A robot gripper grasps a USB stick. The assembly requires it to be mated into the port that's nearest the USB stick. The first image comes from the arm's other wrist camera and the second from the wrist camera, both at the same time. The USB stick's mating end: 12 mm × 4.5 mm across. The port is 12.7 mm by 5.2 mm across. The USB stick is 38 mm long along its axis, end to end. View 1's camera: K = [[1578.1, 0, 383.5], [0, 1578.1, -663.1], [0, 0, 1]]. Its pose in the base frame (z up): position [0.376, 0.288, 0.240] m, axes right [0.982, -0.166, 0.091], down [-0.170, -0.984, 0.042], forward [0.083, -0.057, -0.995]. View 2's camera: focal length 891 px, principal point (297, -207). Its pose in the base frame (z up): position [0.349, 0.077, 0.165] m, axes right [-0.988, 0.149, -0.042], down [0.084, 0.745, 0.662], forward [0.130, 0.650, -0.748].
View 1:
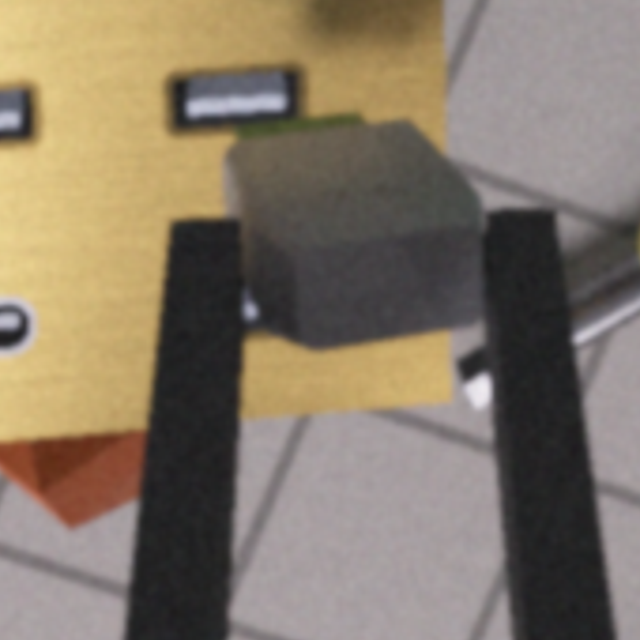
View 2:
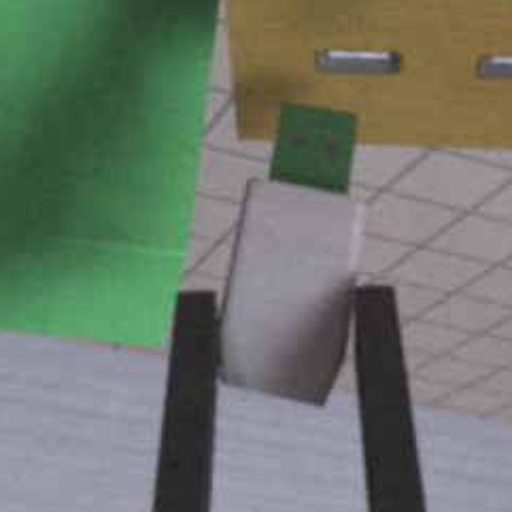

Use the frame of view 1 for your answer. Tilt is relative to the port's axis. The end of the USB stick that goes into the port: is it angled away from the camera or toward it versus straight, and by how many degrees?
Away from the camera, 14.3°

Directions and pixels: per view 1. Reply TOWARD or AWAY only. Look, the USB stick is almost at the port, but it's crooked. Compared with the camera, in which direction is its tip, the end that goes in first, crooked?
AWAY

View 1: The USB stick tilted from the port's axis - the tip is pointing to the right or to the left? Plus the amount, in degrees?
left, 8.6°

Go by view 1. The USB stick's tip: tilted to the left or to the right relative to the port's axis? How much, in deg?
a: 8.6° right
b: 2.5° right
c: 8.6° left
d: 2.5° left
c

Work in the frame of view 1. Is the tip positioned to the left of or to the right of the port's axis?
right

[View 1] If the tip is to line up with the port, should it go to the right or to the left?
left

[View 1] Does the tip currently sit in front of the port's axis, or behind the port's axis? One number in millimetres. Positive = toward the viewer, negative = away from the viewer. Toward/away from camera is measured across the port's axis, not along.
0.1

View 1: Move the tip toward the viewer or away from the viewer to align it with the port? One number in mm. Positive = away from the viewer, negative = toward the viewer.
0.1
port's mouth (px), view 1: (236, 100)
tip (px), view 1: (299, 143)
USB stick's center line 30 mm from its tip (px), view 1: (368, 251)
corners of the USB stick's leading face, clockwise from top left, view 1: (235, 125), (359, 109), (361, 160), (237, 177)
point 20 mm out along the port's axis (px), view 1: (235, 219)
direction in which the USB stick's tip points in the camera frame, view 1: [-0.23, 0.21, 0.95]
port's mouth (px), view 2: (358, 61)
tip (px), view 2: (321, 110)
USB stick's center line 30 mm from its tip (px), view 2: (283, 330)
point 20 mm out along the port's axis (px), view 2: (360, 182)
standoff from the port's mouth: 8.8 mm
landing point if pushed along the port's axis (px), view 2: (322, 60)
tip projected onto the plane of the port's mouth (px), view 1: (295, 94)
